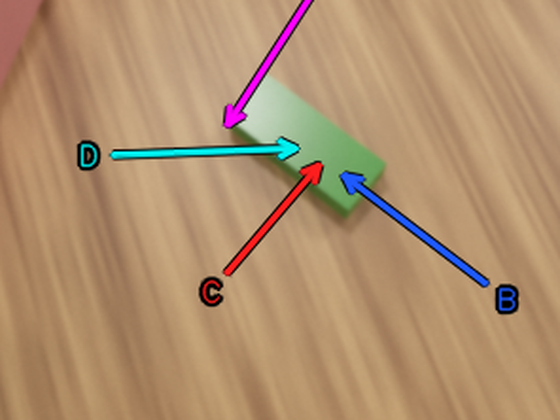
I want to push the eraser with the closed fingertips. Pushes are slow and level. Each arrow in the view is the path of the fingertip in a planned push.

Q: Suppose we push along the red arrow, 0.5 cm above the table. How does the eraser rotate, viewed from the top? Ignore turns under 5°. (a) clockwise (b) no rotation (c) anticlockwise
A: c
